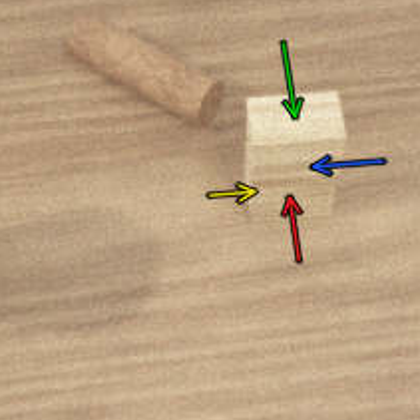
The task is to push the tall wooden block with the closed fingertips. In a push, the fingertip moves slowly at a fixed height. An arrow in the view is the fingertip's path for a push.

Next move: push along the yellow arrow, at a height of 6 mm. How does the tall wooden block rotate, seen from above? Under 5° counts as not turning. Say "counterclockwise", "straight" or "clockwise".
straight
